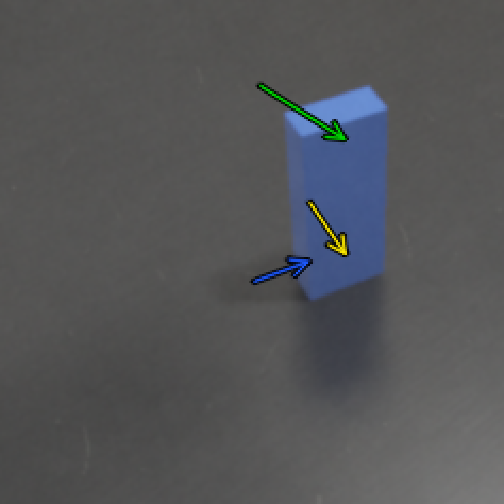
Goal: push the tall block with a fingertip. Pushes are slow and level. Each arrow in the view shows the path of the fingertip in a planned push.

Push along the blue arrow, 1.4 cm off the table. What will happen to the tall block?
It slides along with almost no turn.
